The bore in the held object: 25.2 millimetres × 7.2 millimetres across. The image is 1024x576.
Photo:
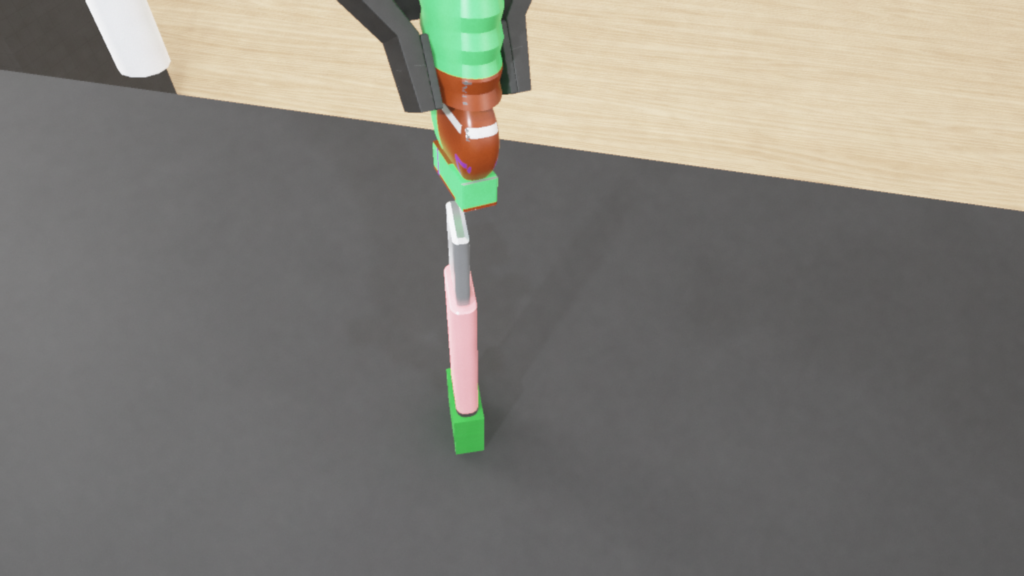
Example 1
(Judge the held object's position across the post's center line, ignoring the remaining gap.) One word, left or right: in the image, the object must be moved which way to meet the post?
left

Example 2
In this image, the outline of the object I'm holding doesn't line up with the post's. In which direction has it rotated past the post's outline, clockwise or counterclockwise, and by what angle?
Counterclockwise, 13°.

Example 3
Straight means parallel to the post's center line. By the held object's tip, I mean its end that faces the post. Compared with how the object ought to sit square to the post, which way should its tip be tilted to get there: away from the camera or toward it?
Away from the camera
